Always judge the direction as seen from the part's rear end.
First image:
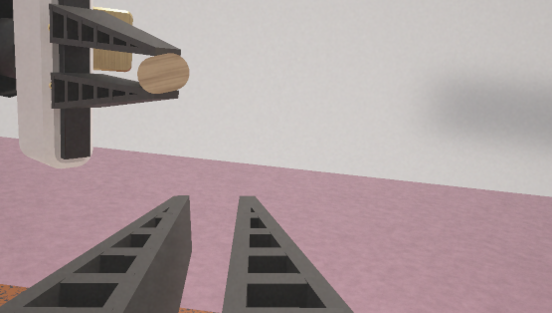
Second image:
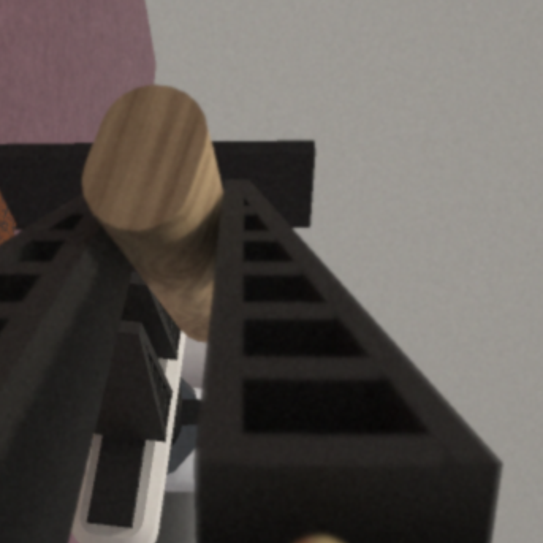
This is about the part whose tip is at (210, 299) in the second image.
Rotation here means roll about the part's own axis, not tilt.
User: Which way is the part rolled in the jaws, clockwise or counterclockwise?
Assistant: clockwise
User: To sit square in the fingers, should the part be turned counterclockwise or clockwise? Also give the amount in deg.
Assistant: 16° counterclockwise
